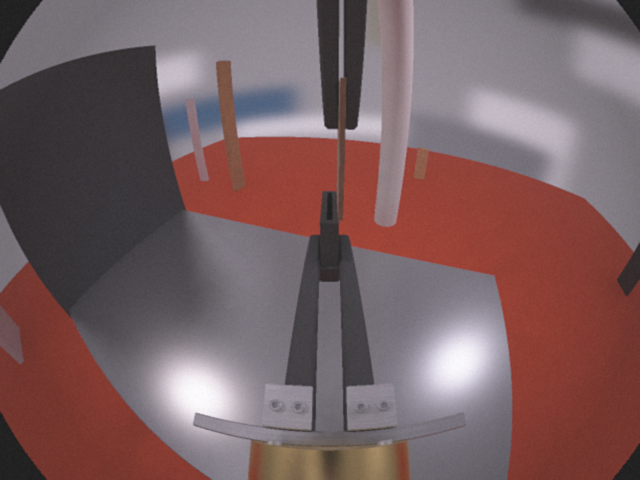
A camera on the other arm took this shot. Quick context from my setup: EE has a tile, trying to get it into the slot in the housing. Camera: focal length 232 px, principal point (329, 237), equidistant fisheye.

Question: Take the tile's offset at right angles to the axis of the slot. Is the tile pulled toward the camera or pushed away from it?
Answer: pulled

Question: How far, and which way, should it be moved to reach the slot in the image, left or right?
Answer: 5.5 mm left

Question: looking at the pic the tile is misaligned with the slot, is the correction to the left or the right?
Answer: to the left
